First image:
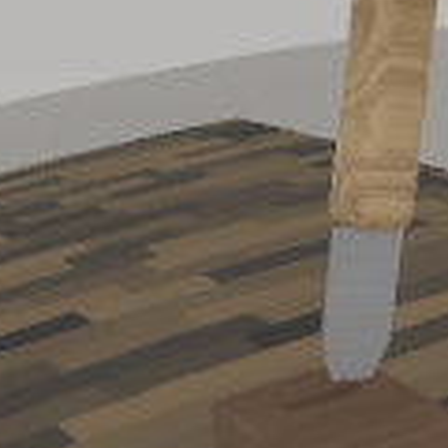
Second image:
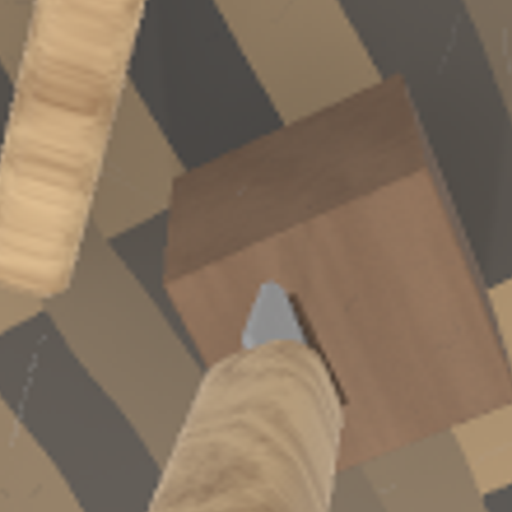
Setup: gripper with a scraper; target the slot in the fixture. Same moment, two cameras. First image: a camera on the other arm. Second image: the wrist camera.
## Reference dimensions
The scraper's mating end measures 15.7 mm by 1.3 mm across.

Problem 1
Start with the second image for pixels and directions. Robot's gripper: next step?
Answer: Tilt the scraper's tail end 5.6° right and 10.5° farther from the camera, pivoting on its tip. Twist it 2.2° counterclockwise, as seen from its tail end. Shift the scraper 1.6 mm right and 6.3 mm farther from the camera. Then slide it straight in.
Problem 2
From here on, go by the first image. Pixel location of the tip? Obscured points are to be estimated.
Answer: (350,378)
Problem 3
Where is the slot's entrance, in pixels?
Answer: (323,397)
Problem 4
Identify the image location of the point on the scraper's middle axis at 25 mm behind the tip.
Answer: (365,259)
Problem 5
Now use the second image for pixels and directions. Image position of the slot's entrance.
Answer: (309,354)
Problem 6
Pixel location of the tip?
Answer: (294,322)
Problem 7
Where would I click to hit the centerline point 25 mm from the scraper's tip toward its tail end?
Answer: (277,382)
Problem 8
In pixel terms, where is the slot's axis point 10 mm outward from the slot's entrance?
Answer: (312,390)
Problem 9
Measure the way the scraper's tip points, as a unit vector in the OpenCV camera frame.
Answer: [0.12, -0.45, 0.89]
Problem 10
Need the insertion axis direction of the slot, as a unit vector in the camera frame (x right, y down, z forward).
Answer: [0.00, -0.60, 0.80]
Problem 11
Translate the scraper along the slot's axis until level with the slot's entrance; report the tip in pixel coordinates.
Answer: (294,313)
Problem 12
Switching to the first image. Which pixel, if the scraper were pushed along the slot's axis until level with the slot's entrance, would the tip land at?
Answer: (351,390)
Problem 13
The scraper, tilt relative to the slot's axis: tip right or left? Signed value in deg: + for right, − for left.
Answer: -9.1
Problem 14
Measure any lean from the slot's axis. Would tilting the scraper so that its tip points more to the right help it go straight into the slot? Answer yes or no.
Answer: yes
